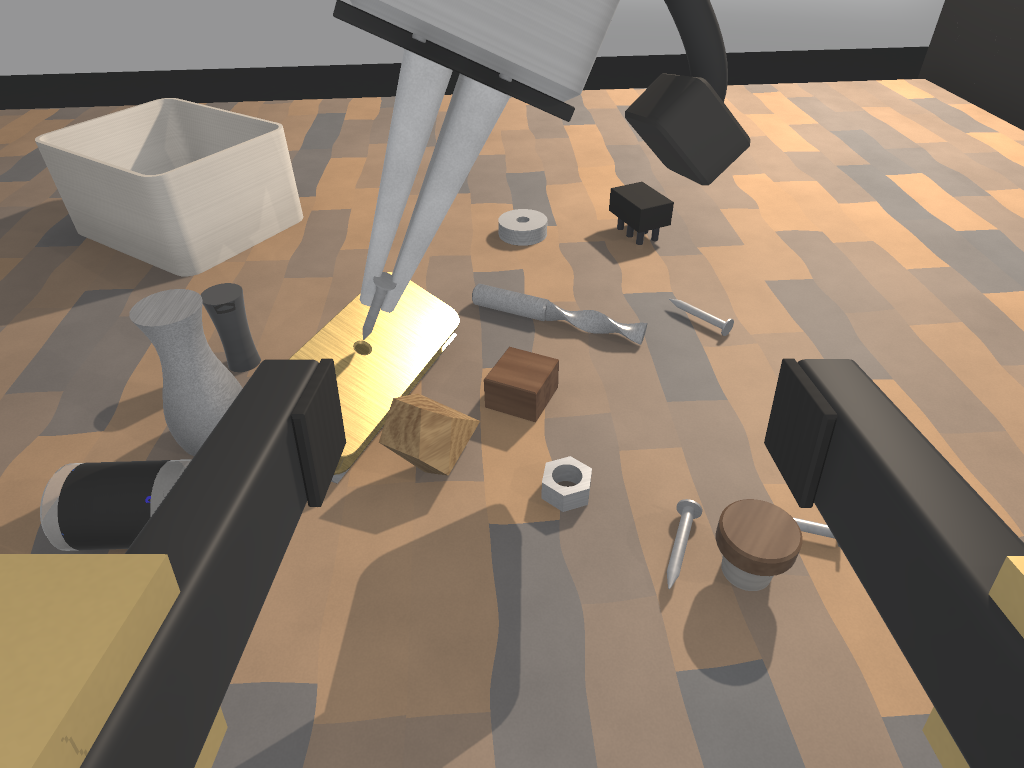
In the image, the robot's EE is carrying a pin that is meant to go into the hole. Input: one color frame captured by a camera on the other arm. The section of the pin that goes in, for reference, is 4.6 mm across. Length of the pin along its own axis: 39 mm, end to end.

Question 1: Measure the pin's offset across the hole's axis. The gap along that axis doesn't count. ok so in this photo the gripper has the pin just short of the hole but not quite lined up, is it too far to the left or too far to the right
too far to the left
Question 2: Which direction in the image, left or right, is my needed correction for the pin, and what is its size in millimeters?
Right, 0.9 mm
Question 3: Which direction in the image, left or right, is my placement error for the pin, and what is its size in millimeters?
Left, 0.9 mm
